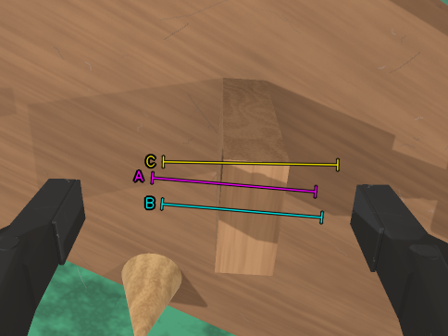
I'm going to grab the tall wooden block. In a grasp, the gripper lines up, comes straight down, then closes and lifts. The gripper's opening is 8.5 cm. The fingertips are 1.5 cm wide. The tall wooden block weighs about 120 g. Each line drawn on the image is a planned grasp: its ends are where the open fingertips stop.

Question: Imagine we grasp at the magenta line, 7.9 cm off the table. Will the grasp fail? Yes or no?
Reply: No
